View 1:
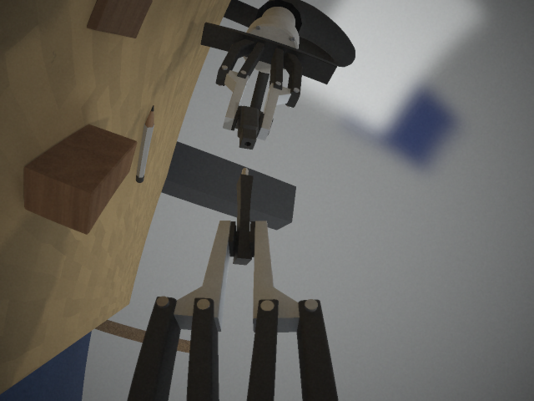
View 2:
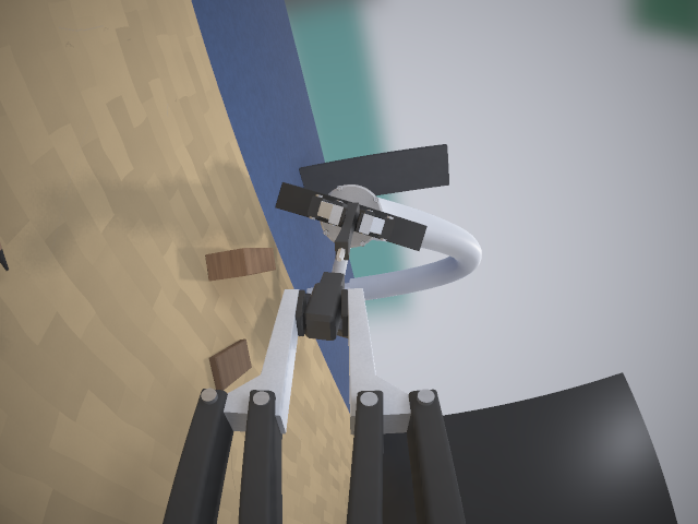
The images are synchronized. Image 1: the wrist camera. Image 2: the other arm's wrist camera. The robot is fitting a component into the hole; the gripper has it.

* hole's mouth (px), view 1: [247, 144]
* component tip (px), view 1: [245, 168]
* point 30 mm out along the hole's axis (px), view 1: [247, 185]
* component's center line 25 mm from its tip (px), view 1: [243, 209]
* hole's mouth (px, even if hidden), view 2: [334, 281]
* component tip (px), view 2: [339, 259]
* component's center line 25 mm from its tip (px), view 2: [346, 233]
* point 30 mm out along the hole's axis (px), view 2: [346, 245]
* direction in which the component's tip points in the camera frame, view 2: [-0.14, 0.56, -0.82]
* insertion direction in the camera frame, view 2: [-0.15, 0.53, -0.83]
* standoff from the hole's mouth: 21.6 mm
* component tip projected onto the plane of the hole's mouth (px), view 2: [330, 286]
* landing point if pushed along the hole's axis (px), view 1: [245, 140]
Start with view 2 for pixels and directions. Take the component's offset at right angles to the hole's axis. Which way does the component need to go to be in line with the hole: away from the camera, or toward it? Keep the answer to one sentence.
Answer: It needs to go toward the camera.
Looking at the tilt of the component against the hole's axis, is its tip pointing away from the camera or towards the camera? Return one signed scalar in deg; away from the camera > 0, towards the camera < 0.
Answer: 1.3
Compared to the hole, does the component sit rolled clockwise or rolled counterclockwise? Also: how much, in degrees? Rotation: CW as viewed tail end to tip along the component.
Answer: Can't tell exactly from this view: probably between 10.0 degrees clockwise and 26.0 degrees counterclockwise. I'd look again from closer, or from another side.
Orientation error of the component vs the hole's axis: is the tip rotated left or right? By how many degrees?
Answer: 1.4 degrees right
